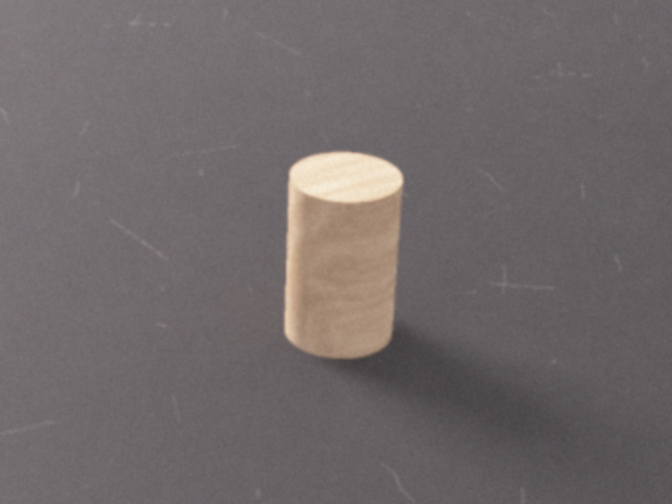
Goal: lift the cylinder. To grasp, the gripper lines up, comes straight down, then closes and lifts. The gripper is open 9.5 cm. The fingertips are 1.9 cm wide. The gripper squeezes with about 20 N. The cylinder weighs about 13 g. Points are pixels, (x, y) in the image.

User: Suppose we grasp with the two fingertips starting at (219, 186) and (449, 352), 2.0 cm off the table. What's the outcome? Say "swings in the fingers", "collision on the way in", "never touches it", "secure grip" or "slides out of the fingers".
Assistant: secure grip
